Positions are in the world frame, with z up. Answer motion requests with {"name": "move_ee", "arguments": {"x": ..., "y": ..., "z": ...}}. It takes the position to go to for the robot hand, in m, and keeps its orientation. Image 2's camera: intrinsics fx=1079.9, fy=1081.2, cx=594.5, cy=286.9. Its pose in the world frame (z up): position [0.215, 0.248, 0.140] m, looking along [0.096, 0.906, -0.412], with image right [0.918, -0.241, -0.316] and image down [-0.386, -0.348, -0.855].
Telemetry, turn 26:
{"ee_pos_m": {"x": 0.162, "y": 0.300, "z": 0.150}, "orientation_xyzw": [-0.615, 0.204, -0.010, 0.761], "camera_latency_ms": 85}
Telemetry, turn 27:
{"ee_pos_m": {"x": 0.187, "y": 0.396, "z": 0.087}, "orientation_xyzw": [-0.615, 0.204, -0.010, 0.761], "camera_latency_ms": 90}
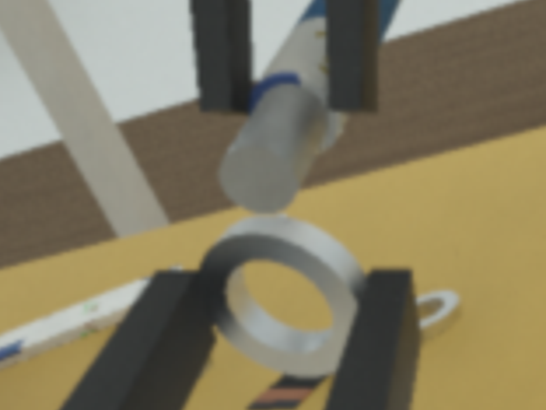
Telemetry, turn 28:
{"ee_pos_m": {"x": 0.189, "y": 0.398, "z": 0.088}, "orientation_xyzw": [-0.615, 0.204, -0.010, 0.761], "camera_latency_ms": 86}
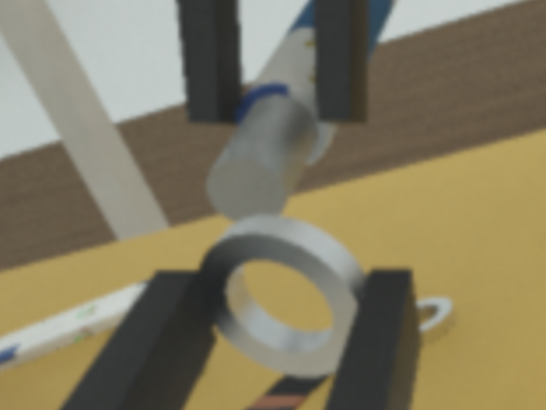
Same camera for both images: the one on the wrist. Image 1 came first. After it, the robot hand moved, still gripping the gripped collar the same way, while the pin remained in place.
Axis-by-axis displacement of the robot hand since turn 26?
{"x": 0.027, "y": 0.098, "z": -0.062}
